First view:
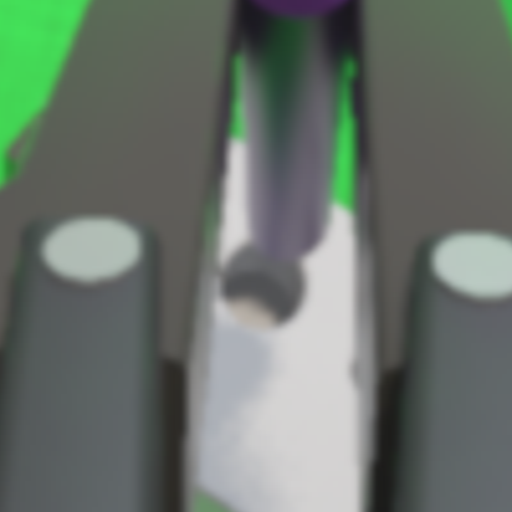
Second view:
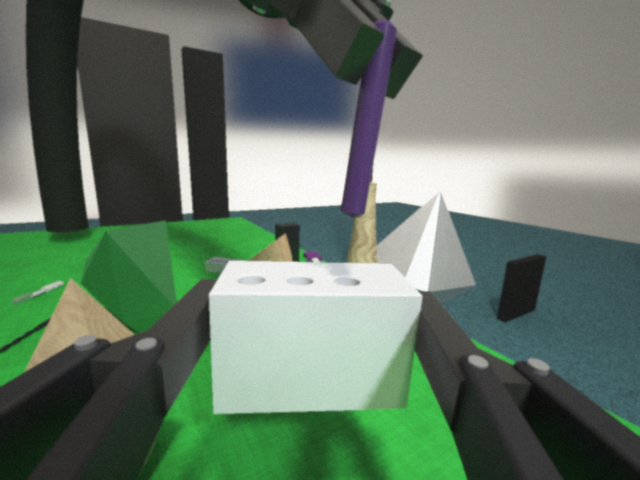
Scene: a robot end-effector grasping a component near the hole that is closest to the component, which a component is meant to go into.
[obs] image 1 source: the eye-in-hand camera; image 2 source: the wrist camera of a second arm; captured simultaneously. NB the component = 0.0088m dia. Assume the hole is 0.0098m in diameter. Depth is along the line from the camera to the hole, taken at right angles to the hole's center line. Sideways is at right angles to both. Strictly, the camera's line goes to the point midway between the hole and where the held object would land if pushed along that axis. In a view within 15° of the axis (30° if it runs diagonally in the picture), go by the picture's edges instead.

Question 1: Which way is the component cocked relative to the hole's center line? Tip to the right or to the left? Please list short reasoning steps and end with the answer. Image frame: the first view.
Tip at [288, 221]
50 mm back along its center line: [296, 14]
If it were straight, that would be at [364, 29]
The difference has a component of 68.7 px to the left
At about 13.25 px/mm, that's 68.7 / 13.25 = 5.2 mm
Its tail end leans asin(5.2 / 50) = 6° that way, so its tip points to the right
Final answer: right

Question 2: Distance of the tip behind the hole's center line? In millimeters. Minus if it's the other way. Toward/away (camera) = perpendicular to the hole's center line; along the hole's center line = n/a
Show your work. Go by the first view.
The first view: tip at [288, 221], hole at [263, 284]
The second view: tip at [351, 215], hole at [346, 280]
Let g be the gap along the axis, d the offset away from the first view's camera, and s the offset to the right in the first view
s ≈ 0.0 mm
In the first view it looks 6.4 mm out along the axis: 0.26 g + 0.97 d = 6.4
In the second view it looks 22.6 mm out along the axis: 0.93 g - 0.33 d - 0.13 s = 22.6
Solving: g = 24.3 mm, d = 0.1 mm
Final answer: 0.1
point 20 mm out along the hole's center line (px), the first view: [283, 233]
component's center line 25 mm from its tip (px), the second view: [364, 142]
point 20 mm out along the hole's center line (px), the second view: [350, 227]
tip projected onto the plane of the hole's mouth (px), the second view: [347, 280]
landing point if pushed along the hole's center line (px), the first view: [263, 283]

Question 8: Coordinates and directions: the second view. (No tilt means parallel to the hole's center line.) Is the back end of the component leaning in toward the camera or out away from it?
away

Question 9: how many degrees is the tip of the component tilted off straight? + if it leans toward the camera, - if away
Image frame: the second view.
+3°
